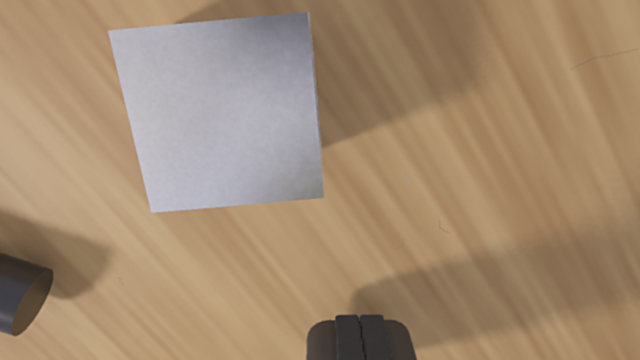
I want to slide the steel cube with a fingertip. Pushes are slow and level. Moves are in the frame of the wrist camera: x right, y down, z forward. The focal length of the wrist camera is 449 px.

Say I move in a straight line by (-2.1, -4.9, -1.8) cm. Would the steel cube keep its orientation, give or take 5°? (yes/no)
yes

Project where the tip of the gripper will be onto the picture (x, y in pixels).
(262, 145)

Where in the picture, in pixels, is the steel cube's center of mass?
(238, 102)

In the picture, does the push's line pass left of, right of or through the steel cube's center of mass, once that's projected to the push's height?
Through it
